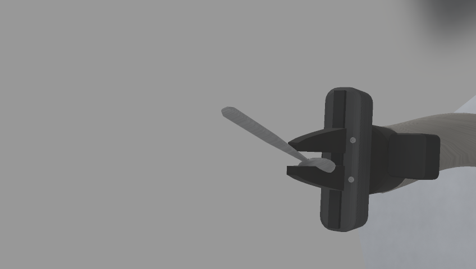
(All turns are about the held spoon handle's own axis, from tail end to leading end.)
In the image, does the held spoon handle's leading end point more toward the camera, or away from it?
toward
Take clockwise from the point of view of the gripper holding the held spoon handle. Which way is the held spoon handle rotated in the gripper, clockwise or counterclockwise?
clockwise
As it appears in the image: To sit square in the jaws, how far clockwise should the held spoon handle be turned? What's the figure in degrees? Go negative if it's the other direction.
23
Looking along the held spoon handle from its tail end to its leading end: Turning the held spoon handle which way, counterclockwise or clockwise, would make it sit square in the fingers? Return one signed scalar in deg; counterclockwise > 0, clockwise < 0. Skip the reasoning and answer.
23
